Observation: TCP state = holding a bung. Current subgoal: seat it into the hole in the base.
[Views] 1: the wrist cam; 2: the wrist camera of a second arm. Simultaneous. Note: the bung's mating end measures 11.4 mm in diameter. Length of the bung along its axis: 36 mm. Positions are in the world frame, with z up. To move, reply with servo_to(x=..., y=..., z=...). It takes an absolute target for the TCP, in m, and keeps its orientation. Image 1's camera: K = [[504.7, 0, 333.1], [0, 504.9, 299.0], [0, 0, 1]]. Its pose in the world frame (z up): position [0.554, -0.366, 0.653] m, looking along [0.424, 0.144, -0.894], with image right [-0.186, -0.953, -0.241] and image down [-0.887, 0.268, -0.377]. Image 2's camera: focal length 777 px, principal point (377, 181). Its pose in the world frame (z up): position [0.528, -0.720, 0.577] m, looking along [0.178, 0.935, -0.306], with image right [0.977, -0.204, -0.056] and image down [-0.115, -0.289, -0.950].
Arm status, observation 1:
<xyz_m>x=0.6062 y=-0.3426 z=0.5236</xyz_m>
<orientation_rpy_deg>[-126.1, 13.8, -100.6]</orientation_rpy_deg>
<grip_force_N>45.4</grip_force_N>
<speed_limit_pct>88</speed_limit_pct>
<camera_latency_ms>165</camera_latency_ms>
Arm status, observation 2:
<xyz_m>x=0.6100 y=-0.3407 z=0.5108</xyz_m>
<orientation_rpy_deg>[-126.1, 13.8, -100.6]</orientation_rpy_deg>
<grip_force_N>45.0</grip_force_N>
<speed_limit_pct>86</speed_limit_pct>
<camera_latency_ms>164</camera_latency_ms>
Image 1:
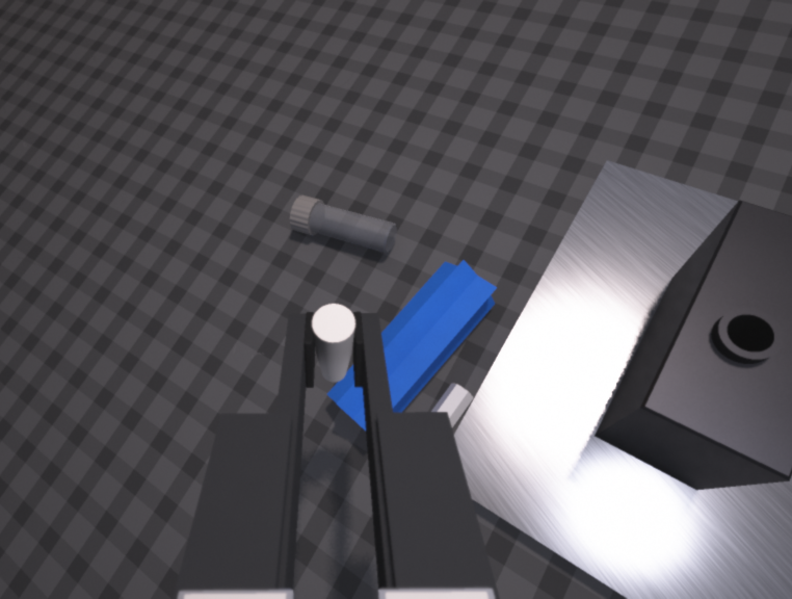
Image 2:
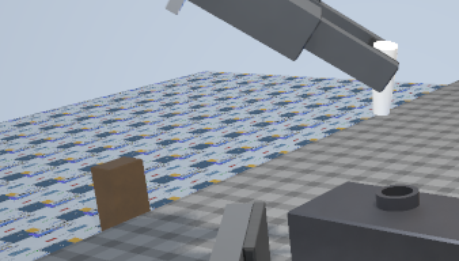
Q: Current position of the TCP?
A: x=0.6100 y=-0.3407 z=0.5108

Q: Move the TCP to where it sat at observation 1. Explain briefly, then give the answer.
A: Now at x=0.6100 y=-0.3407 z=0.5108
Move by x=-0.0038 y=-0.0019 z=0.0128
x: 0.6100 - 0.0038 = 0.6062
y: -0.3407 - 0.0019 = -0.3426
z: 0.5108 + 0.0128 = 0.5236
Final answer: servo_to(x=0.6062, y=-0.3426, z=0.5236)

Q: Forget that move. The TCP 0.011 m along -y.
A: servo_to(x=0.6100, y=-0.3517, z=0.5108)
